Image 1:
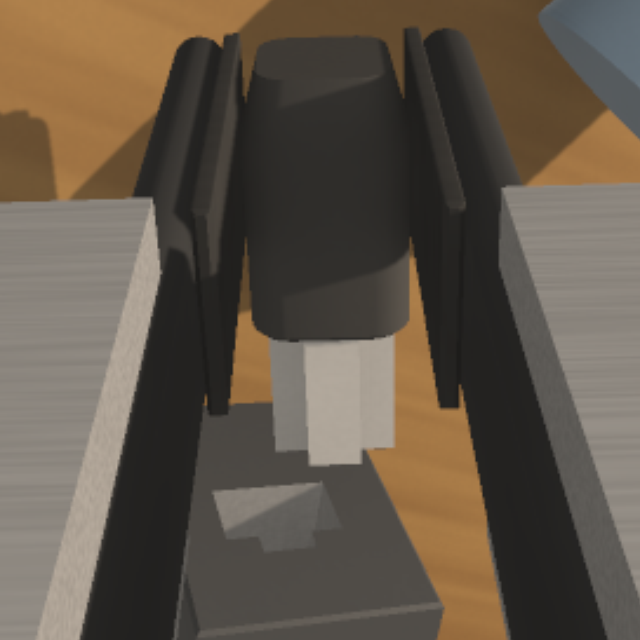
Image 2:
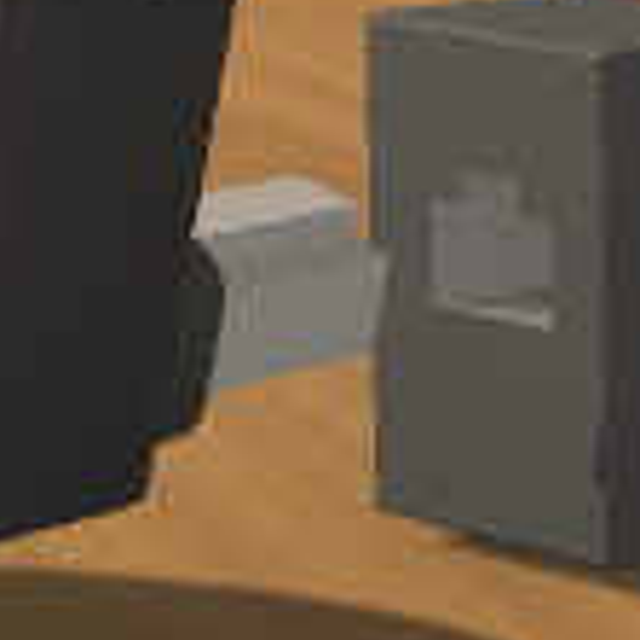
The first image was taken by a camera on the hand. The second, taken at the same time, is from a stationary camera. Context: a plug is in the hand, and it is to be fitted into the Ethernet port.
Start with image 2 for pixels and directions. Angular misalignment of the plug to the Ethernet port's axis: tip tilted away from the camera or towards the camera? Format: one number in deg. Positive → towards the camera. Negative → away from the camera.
-9.2

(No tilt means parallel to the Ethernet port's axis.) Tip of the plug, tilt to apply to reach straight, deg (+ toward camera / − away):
9.2°

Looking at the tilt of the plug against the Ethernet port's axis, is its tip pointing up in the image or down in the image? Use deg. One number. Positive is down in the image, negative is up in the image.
-2.7

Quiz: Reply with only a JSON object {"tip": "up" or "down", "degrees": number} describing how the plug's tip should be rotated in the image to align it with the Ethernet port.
{"tip": "down", "degrees": 2.7}

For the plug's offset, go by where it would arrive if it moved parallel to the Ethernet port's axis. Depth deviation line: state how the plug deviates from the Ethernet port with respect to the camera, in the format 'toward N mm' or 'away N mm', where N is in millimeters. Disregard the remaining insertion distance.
away 4.5 mm

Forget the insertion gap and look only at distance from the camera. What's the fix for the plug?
Move it toward the camera.

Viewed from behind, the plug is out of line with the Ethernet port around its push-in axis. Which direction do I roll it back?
Counterclockwise
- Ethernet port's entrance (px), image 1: (276, 509)
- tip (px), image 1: (334, 429)
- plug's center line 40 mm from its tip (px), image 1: (322, 57)
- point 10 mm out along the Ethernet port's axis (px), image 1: (288, 430)
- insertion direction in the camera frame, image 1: [-0.13, 0.91, 0.40]
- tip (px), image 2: (315, 269)
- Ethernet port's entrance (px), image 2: (492, 263)
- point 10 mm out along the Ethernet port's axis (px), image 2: (362, 284)
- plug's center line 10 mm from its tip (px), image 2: (196, 296)
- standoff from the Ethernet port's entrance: 9.9 mm
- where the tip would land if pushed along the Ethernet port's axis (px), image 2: (444, 249)
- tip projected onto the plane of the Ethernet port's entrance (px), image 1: (321, 507)
